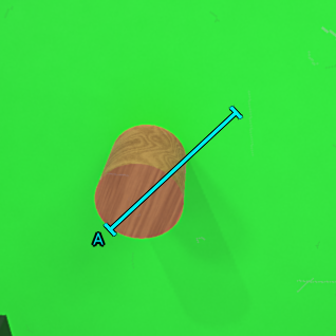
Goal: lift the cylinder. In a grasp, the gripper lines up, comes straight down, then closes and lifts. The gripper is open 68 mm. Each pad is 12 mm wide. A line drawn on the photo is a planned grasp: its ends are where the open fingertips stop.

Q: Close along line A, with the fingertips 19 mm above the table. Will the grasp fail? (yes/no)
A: no
